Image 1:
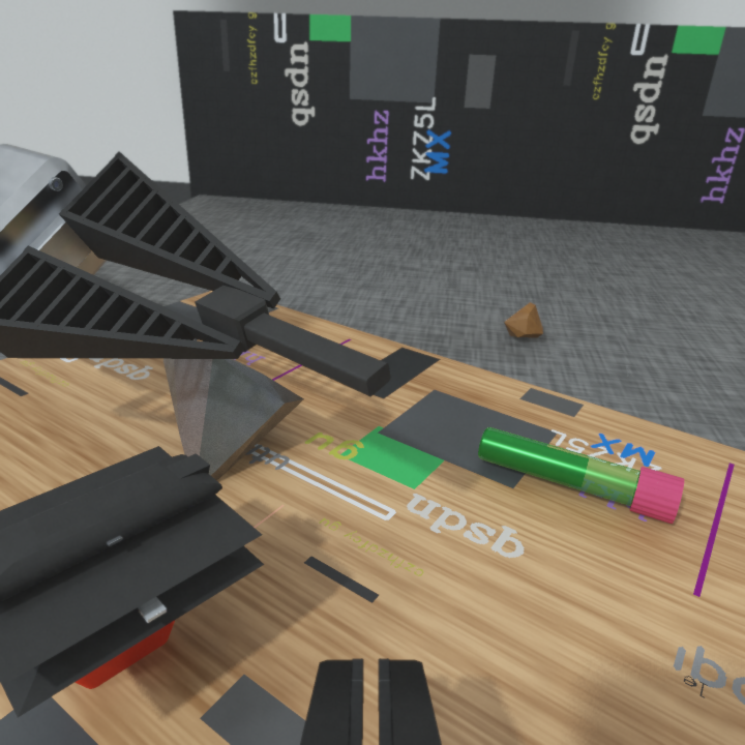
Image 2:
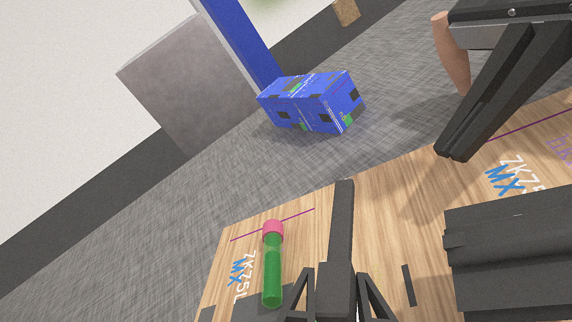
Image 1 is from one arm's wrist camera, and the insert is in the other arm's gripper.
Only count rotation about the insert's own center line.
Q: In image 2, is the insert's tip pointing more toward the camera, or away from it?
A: away

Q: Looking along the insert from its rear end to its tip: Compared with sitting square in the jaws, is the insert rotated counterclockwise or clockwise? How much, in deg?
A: 20° counterclockwise

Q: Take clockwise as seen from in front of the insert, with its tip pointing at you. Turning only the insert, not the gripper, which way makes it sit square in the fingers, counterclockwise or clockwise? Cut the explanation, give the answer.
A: counterclockwise

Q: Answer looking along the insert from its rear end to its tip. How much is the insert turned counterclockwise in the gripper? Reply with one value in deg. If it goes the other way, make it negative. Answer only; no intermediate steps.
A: 20

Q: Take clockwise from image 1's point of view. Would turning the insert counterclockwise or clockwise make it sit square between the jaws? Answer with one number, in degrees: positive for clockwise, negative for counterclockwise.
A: -20
